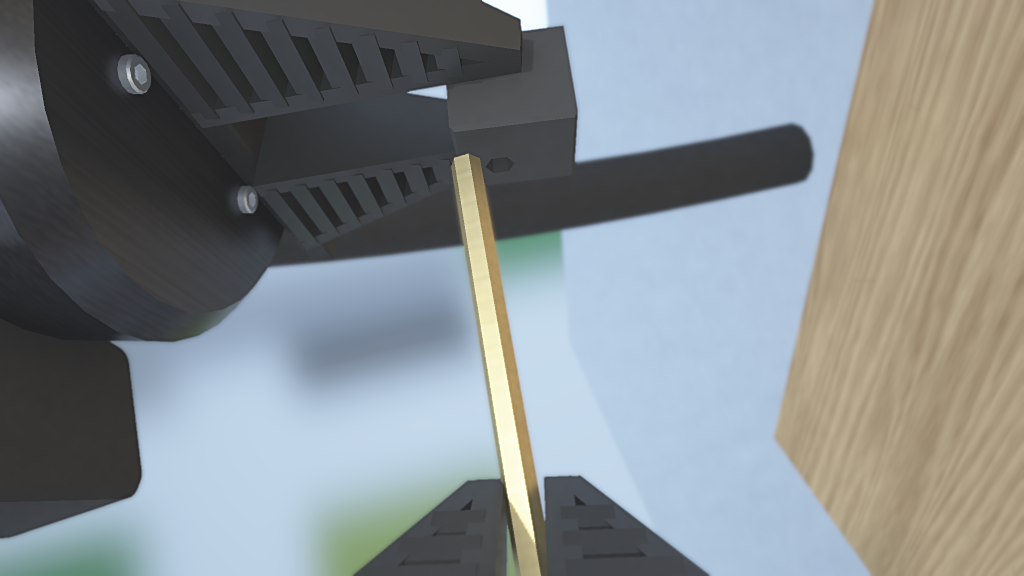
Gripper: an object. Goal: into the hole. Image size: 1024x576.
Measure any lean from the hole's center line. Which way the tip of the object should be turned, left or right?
It should be turned to the right.
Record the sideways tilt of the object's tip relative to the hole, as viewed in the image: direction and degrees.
Left, 4°
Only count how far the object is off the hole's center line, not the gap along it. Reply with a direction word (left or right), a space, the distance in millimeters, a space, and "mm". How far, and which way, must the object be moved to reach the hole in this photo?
right 5.1 mm
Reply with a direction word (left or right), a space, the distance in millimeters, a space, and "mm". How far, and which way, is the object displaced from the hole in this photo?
left 5.1 mm
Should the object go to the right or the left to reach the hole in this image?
The right
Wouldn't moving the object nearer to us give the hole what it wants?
No
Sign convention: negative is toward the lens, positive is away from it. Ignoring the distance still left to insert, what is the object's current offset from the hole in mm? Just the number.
-6.4
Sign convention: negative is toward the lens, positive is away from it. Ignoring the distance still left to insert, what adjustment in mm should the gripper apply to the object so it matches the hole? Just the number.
6.4
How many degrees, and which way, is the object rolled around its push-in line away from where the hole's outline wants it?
12° counterclockwise.
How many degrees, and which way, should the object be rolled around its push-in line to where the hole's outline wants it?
12° clockwise.
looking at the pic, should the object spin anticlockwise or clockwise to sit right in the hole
clockwise
